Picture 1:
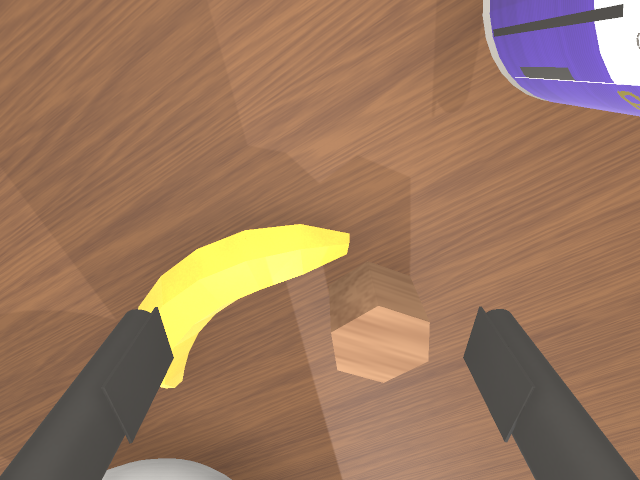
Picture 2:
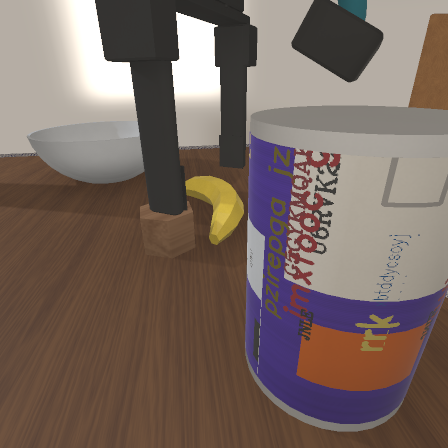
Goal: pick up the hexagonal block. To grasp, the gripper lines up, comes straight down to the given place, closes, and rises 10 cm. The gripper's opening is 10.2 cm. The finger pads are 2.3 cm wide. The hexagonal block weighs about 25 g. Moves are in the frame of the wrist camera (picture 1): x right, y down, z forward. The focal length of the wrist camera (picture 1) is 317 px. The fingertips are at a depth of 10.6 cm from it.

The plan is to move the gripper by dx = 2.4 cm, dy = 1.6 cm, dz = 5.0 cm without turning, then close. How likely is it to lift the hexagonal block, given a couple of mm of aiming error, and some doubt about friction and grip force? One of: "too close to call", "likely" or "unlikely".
likely

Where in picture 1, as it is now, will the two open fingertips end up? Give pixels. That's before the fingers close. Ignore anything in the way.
[264, 335] and [471, 335]

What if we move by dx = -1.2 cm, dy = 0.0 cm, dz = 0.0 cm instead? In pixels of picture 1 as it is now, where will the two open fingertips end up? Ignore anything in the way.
[130, 334] and [434, 333]

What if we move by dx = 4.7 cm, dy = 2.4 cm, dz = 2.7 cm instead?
[310, 370] and [552, 370]
